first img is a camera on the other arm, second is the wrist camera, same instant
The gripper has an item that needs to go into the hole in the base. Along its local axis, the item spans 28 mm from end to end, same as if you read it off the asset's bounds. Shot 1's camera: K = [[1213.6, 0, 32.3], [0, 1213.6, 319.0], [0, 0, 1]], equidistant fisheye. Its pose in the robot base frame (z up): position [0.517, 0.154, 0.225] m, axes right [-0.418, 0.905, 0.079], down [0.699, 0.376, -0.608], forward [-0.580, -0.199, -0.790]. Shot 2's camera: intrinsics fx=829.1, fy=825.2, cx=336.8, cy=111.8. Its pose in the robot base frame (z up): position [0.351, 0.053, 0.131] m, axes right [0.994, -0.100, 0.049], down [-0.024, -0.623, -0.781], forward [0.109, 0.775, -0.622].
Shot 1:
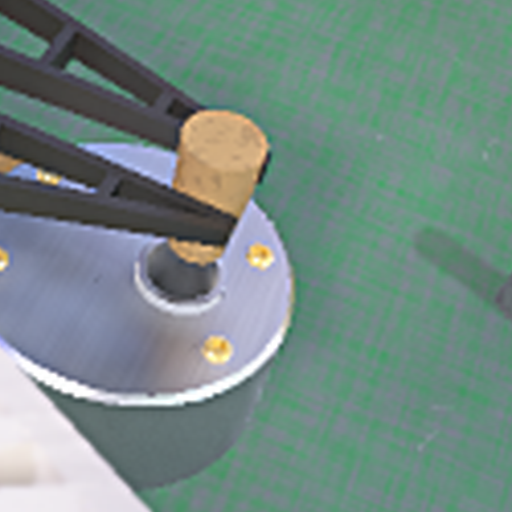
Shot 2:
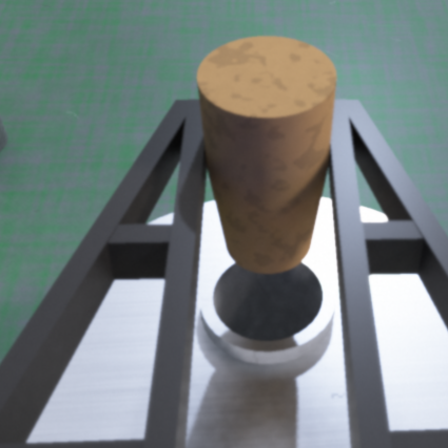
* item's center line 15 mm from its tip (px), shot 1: [211, 188]
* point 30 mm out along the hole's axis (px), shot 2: [267, 133]
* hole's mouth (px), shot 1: [182, 269]
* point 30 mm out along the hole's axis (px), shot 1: [209, 166]
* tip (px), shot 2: [268, 240]
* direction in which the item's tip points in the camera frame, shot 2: [-0.05, 0.78, 0.62]

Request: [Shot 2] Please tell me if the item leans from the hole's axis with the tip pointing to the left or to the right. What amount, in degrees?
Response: 0.2° right

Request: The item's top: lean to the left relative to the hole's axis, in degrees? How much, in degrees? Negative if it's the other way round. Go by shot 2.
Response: 0.2
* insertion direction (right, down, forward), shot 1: [-0.08, 0.61, 0.79]
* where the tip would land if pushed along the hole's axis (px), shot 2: [268, 286]
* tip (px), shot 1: [197, 240]
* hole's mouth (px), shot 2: [268, 294]
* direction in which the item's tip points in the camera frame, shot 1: [-0.08, 0.61, 0.79]

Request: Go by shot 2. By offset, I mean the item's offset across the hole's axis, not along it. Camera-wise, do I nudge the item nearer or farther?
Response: nearer

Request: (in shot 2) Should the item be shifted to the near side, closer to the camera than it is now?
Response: Yes
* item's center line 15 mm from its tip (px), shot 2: [268, 158]
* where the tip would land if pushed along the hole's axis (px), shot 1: [188, 272]

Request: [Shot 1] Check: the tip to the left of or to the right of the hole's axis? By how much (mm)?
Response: 1.4 mm right

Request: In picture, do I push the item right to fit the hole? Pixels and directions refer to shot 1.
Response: No
